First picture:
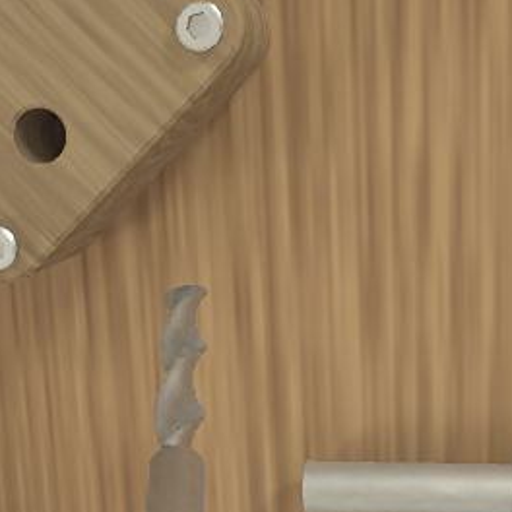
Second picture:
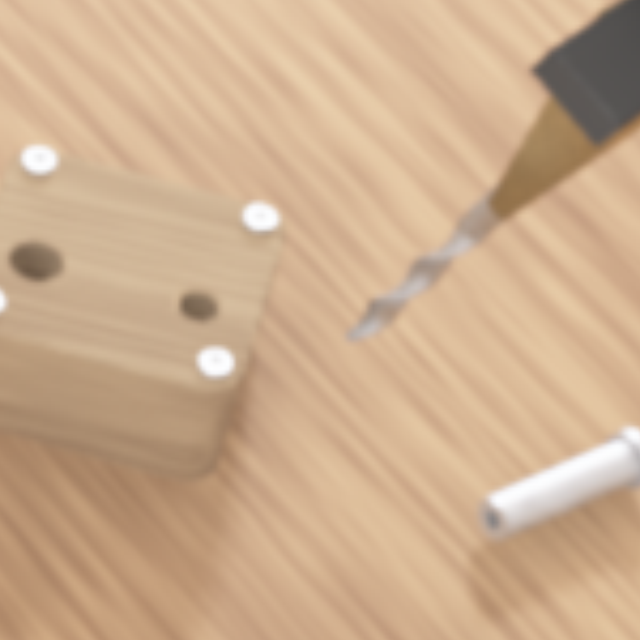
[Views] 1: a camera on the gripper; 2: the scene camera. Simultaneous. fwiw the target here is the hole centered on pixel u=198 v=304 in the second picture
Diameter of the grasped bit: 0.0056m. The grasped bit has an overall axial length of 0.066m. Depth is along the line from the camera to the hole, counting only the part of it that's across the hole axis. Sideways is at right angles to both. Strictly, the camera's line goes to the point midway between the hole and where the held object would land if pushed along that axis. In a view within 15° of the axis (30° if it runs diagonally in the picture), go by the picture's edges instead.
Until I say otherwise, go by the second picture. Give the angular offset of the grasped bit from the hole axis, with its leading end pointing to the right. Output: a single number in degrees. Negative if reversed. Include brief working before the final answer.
Leading end at [356, 334]
30 mm back along its center line: [451, 247]
If it were straight, that would be at [398, 213]
The difference has a component of 61.4 px to the right
At about 6.01 px/mm, that's 61.4 / 6.01 = 10.2 mm
Its back end leans asin(10.2 / 30) = 20° that way, so its leading end points to the left
Answer: -20
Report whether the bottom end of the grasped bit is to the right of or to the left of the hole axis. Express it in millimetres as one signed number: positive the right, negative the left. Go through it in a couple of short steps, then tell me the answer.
Leading end at [356, 334], hole at [198, 304]
Gap along the axis ≈ 2.6 mm
Pushed straight in, it lands at [352, 344]
Its miss has a component of 158.8 px to the right
Scale that way ≈ 5.68 px/mm
Offset = 158.8 / 5.68 = 28.0 mm
Answer: +28.0
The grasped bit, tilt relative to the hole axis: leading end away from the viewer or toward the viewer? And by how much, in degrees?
Away, 5°
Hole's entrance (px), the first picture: [38, 136]
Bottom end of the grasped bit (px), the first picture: [186, 294]
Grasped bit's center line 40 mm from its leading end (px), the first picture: [176, 489]
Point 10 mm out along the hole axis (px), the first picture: [10, 139]
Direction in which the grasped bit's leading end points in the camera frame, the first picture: [0.05, -0.51, 0.86]
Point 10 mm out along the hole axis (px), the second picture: [210, 265]
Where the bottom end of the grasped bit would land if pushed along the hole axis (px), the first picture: [190, 290]
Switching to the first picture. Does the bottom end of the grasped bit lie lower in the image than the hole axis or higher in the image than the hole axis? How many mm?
Lower, 25.4 mm
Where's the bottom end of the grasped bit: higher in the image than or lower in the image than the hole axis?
Lower
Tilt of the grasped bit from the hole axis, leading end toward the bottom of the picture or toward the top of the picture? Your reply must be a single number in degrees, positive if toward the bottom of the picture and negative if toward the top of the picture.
-20
